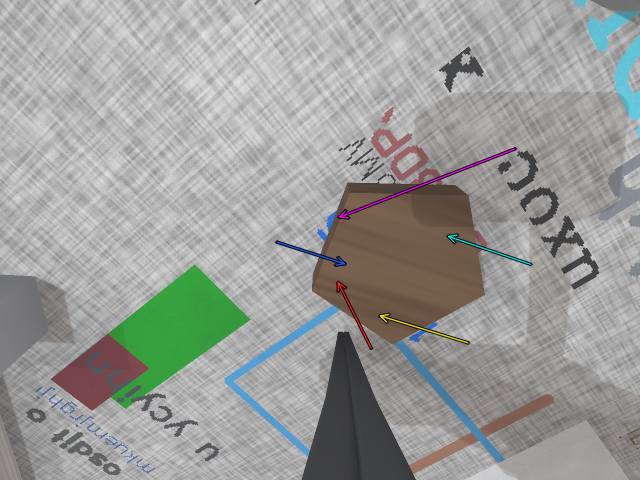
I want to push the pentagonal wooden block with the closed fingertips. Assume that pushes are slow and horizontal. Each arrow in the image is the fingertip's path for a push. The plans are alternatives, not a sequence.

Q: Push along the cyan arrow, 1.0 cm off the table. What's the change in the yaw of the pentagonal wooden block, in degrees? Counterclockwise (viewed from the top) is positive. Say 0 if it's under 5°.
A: 10

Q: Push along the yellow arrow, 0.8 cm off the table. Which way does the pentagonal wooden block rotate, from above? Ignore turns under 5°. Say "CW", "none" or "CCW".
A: CW

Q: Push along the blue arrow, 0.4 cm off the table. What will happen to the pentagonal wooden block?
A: It slides, and turns counterclockwise by about 10° (seen from above).
